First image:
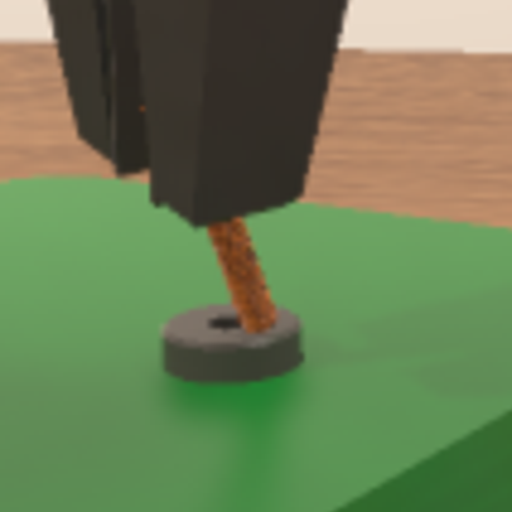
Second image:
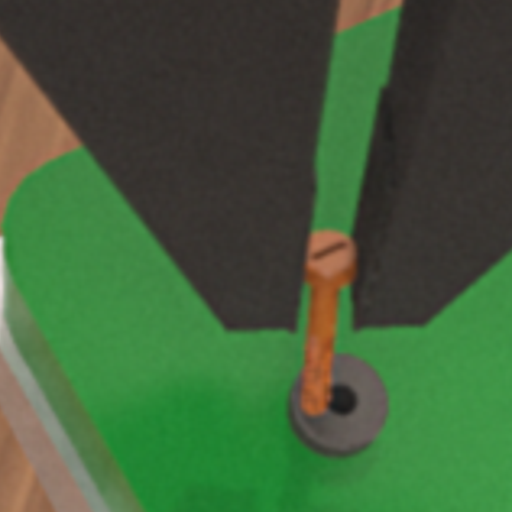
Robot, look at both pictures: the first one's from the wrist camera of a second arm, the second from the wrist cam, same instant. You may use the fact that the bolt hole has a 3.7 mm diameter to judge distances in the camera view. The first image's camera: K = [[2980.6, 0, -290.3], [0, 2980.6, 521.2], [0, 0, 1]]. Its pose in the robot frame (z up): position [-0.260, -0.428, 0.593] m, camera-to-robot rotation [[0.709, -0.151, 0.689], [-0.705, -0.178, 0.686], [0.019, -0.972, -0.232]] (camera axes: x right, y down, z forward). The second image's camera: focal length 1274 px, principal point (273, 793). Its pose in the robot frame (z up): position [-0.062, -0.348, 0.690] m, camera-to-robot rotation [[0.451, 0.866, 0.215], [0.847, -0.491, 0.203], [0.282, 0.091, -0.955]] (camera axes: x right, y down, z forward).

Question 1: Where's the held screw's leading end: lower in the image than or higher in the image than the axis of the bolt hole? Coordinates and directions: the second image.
Lower
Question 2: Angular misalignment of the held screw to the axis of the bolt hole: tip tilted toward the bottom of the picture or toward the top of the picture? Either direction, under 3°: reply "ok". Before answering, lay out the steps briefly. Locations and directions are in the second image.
Tip at (314, 404)
20 mm back along its center line: (327, 262)
If it were straight, that would be at (362, 326)
The difference has a component of 67.0 px toward the top of the picture
At about 10.26 px/mm, that's 67.0 / 10.26 = 6.5 mm
Its rear end leans asin(6.5 / 20) = 19° that way, so its tip points toward the bottom of the picture
Answer: Down
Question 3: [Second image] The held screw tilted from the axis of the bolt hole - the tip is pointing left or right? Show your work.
Tip at (314, 404)
20 mm back along its center line: (327, 262)
If it were straight, that would be at (362, 326)
The difference has a component of 31.0 px left
At about 10.31 px/mm, that's 31.0 / 10.31 = 3.0 mm
Its rear end leans asin(3.0 / 20) = 9° that way, so its tip points right
Answer: Right
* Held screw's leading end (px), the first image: (260, 323)
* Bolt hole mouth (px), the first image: (230, 322)
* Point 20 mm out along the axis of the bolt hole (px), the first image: (217, 74)
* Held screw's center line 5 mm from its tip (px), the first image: (241, 271)
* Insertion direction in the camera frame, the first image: [0.11, 0.93, 0.36]
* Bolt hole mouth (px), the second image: (341, 399)
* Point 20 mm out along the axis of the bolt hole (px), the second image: (393, 321)
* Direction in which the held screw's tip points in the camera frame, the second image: [-0.03, 0.39, 0.92]
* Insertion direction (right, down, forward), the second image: [-0.19, 0.07, 0.98]
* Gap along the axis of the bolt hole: 0.6 mm
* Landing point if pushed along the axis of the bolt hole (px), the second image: (312, 406)
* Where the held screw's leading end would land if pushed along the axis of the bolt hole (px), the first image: (260, 330)
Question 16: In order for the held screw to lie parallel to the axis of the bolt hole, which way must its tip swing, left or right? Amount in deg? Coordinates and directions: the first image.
14° left
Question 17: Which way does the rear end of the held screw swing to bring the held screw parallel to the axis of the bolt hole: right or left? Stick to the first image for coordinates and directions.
Right
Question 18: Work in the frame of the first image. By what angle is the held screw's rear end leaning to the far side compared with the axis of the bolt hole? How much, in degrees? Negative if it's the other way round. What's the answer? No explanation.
-16
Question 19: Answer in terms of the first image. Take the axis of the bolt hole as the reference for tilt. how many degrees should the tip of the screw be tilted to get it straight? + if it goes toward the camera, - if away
+16°
